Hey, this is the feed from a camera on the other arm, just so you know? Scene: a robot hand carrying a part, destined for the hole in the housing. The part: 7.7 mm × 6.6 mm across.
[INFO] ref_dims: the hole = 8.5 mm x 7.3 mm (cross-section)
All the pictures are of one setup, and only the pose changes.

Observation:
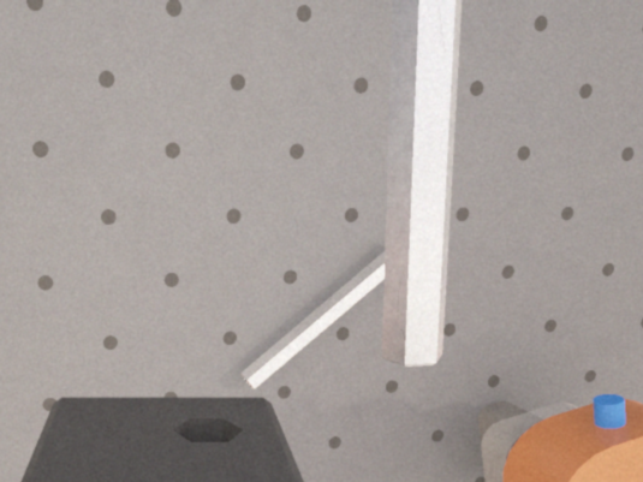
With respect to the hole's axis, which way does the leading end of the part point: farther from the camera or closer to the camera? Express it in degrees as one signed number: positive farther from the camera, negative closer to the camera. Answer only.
1

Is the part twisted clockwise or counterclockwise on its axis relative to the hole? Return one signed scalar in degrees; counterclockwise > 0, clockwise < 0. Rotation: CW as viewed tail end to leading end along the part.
-1

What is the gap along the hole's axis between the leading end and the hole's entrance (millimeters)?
6.0 mm

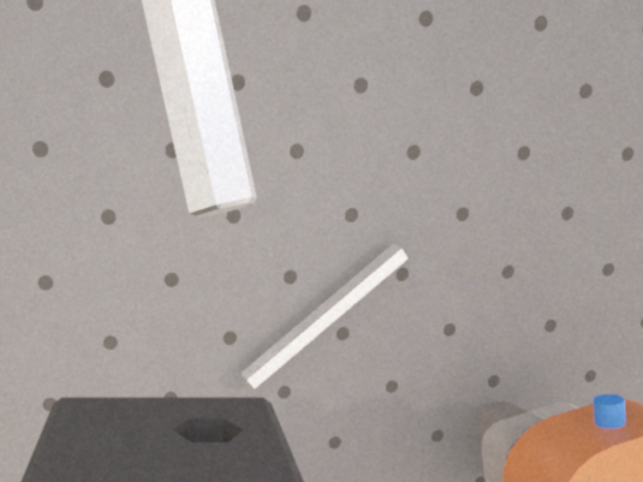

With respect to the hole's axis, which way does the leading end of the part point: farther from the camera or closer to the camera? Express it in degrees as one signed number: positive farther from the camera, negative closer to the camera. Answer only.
-10

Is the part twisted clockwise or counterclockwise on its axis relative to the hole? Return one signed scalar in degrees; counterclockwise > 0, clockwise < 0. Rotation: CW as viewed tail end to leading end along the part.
15

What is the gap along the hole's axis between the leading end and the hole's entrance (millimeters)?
25.8 mm

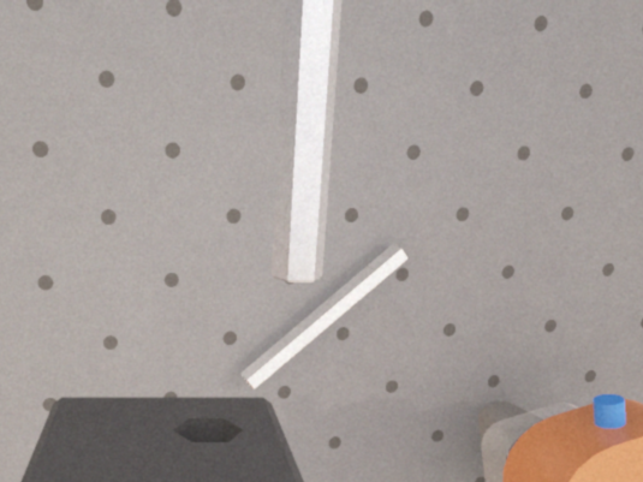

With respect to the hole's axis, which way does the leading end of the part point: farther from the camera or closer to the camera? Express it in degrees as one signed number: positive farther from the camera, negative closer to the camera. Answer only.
2

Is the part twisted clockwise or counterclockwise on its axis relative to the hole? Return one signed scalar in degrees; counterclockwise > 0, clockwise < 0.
0

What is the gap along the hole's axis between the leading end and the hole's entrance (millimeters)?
12.8 mm

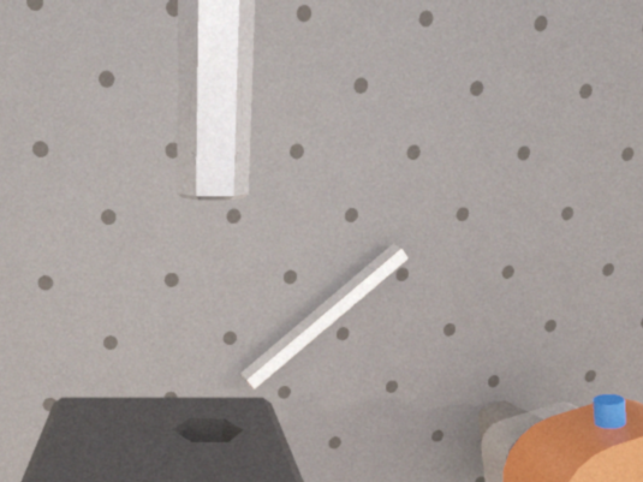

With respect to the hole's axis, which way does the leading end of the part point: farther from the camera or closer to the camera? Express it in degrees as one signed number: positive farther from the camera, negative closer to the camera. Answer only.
0

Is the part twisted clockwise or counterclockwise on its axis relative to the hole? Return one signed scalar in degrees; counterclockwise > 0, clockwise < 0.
0

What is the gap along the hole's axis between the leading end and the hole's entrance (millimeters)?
26.9 mm

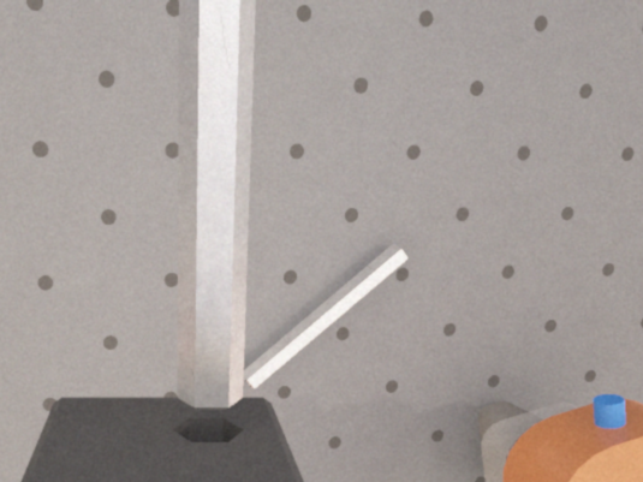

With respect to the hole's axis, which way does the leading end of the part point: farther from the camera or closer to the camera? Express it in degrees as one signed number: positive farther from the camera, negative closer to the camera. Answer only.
0

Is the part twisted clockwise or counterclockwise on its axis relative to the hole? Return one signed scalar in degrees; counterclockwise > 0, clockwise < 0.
0

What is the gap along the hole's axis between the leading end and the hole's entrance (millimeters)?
3.6 mm

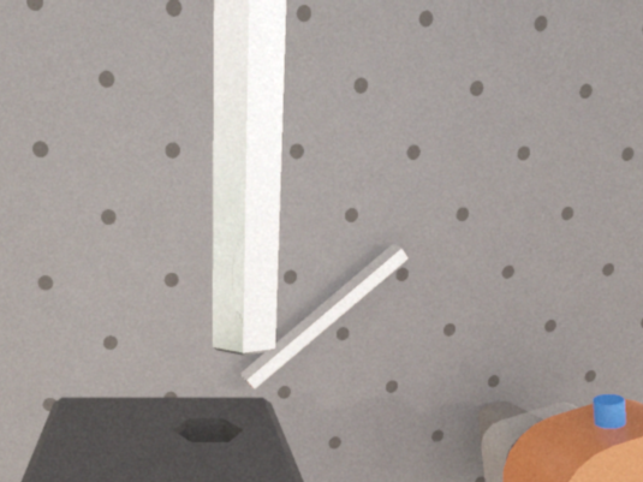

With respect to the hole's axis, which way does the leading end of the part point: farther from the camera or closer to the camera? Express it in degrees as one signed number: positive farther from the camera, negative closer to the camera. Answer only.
0

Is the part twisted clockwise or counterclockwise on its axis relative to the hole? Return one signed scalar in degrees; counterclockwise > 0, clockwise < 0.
23

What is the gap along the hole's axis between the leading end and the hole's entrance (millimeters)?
11.1 mm

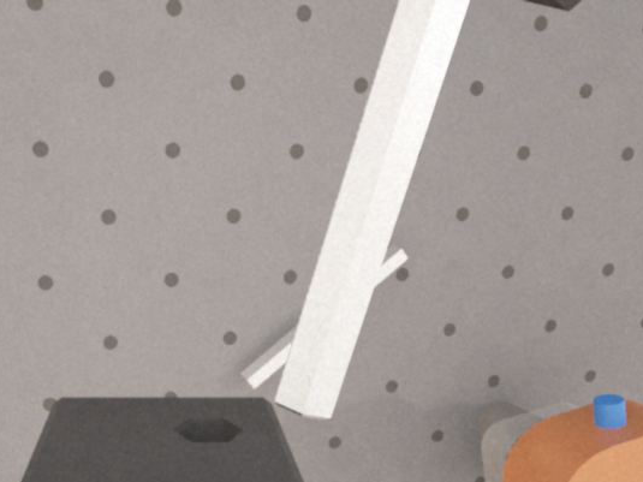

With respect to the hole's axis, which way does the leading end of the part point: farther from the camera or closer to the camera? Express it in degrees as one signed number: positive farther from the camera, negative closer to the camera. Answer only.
-6

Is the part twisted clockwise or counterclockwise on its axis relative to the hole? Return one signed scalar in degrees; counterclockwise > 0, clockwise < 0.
19

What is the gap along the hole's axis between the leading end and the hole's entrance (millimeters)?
2.1 mm
